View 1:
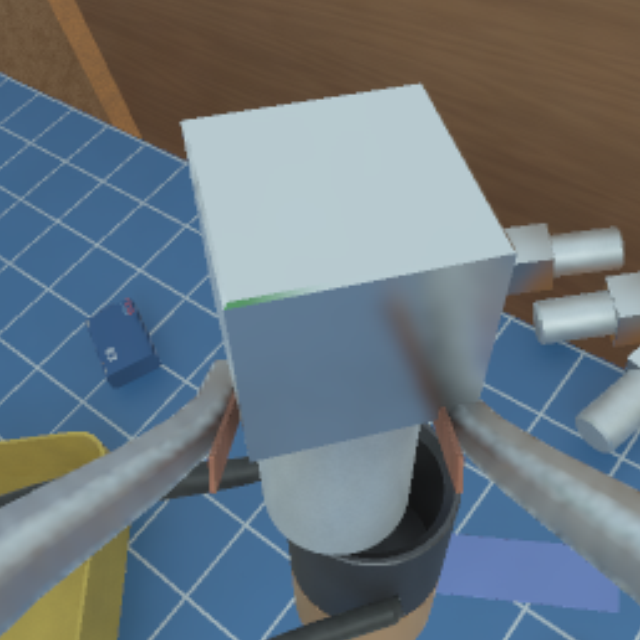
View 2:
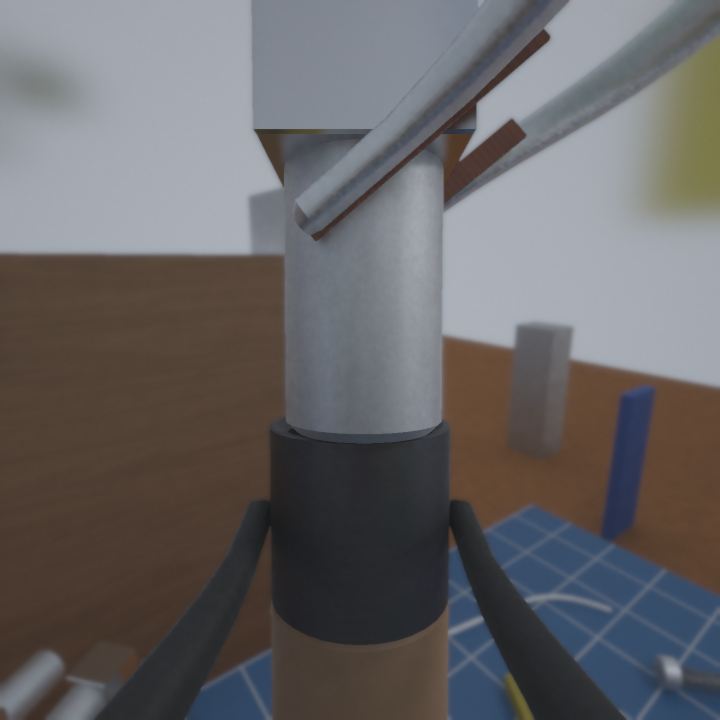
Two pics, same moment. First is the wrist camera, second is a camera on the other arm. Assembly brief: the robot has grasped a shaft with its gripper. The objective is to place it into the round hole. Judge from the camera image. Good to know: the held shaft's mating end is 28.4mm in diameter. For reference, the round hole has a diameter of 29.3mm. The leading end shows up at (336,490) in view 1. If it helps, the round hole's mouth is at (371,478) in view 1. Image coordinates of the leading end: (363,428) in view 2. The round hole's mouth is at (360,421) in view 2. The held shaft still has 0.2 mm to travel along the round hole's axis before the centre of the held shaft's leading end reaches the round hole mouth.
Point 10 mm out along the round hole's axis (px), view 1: (373,453)
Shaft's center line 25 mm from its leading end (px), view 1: (336,422)
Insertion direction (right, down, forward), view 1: [0.00, 0.61, 0.79]
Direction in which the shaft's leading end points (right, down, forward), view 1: [0.00, 0.61, 0.79]
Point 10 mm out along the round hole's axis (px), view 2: (360,372)
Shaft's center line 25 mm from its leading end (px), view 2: (363,292)
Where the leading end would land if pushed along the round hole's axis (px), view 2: (363,428)
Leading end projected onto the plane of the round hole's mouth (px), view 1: (336,490)
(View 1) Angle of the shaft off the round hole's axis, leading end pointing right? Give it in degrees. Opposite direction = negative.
0
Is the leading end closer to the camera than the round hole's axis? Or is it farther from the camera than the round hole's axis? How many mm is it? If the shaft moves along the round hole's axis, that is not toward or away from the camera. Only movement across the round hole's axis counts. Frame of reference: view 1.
3 mm closer
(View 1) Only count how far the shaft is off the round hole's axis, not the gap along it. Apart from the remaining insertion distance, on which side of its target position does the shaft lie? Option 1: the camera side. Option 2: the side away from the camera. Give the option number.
1
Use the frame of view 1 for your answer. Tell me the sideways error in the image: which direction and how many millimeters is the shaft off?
Left, 7 mm
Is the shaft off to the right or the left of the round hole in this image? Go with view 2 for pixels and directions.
The right
